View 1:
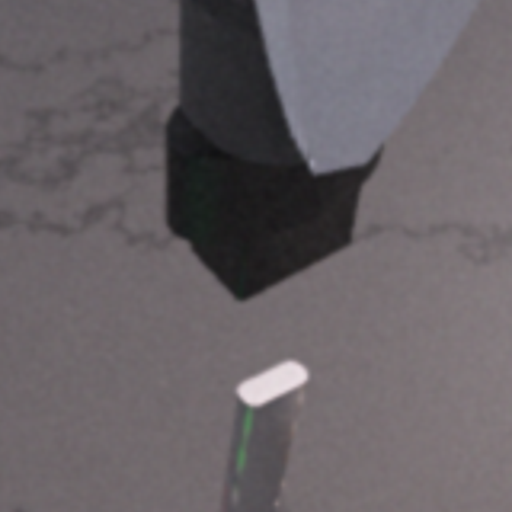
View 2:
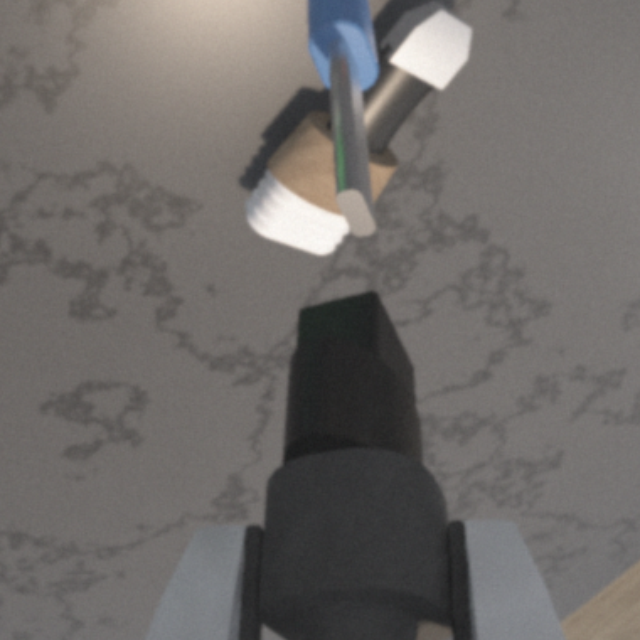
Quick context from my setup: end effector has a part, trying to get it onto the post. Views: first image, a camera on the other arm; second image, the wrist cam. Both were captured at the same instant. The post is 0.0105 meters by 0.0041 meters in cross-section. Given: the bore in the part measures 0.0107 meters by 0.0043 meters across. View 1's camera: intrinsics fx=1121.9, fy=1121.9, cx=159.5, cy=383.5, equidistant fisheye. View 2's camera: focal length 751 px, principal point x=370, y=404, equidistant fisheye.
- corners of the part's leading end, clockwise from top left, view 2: x=296, y=307, x=376, y=287, x=415, y=368, x=344, y=384
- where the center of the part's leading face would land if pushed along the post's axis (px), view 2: x=348, y=194
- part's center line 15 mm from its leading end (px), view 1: x=280, y=153
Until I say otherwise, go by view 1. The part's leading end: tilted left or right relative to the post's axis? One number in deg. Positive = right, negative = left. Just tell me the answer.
+2
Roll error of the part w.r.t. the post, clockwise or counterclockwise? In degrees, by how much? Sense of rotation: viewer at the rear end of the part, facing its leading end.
counterclockwise, 1°
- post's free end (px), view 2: x=356, y=213
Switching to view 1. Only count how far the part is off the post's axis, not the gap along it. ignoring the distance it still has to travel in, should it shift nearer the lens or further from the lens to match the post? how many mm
further from the lens, 2.8 mm
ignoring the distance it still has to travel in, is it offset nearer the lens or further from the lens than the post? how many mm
nearer the lens, 2.8 mm
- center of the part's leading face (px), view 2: x=359, y=339
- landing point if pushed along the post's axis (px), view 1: x=247, y=394
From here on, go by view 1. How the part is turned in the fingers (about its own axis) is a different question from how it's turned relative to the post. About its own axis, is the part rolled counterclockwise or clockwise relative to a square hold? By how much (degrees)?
counterclockwise, 17°
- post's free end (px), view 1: x=273, y=383
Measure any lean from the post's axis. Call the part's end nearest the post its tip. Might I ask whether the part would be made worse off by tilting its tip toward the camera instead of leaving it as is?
No
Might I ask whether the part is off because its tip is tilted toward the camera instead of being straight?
No
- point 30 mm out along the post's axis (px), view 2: x=368, y=371
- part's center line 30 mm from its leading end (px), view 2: x=358, y=553
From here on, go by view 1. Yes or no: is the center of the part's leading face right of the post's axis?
no
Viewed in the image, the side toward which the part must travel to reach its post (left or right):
Right
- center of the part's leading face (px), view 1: x=271, y=246
